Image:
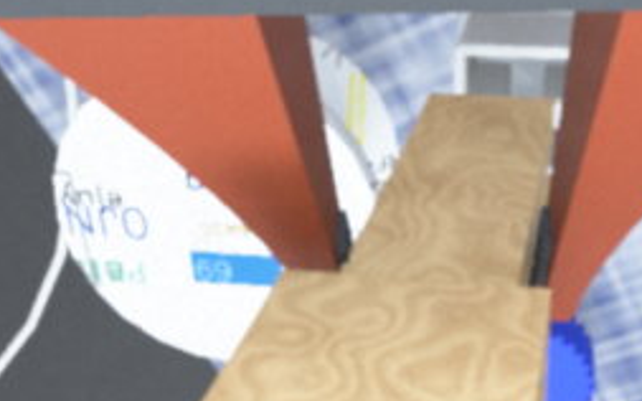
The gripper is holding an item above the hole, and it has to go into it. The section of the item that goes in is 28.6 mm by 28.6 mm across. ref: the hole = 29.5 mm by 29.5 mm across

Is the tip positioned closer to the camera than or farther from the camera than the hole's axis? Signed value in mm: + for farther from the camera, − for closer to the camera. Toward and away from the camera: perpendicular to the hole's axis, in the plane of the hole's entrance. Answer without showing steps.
-0.7

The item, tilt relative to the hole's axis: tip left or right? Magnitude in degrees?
2 degrees right

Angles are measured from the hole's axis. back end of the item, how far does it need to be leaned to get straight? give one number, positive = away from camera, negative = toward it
-2°

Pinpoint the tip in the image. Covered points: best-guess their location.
x=492, y=152

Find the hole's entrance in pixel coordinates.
x=521, y=113

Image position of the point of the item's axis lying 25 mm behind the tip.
x=477, y=200

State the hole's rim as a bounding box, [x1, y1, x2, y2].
[465, 57, 580, 168]

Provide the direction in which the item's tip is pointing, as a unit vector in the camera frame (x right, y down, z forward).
[0.15, -0.54, 0.83]

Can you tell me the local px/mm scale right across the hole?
3.8

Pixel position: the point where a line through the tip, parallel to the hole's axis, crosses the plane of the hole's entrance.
x=502, y=107
